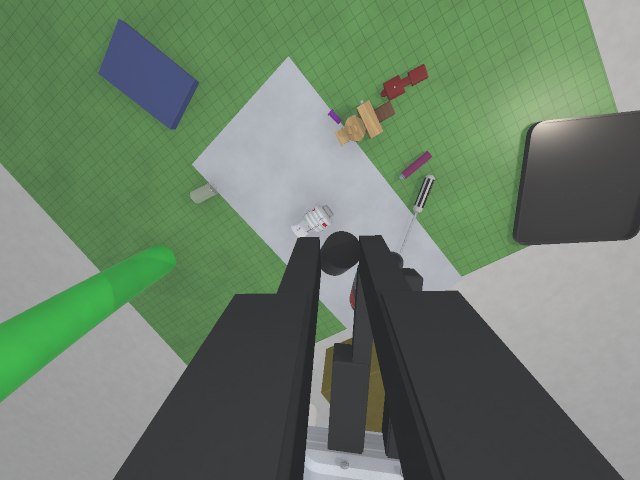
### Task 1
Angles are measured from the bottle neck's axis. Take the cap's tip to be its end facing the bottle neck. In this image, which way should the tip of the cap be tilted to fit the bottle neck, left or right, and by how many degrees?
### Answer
Right, 13.3 degrees
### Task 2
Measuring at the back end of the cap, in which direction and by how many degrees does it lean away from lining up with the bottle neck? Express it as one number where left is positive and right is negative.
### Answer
-13.3°
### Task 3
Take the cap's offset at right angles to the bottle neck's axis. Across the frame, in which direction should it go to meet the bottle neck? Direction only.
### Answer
right
